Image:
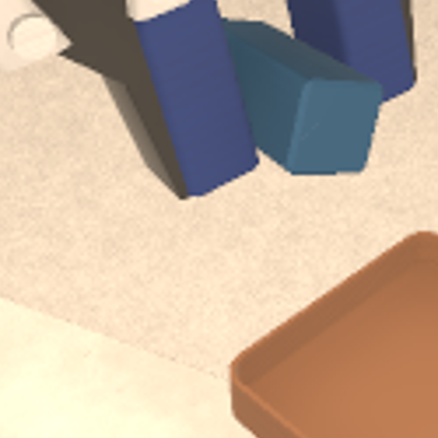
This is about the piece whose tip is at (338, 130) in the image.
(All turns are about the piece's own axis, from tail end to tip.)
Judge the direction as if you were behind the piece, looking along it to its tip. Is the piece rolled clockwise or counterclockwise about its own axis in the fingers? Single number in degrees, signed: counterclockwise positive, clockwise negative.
+27.6

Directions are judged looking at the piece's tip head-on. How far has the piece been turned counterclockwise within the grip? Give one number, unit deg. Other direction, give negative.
-27.6

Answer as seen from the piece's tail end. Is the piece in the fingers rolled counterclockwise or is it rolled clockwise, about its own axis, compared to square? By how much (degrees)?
counterclockwise, 27.6°

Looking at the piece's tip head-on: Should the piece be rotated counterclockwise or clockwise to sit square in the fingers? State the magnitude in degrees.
counterclockwise, 27.6°
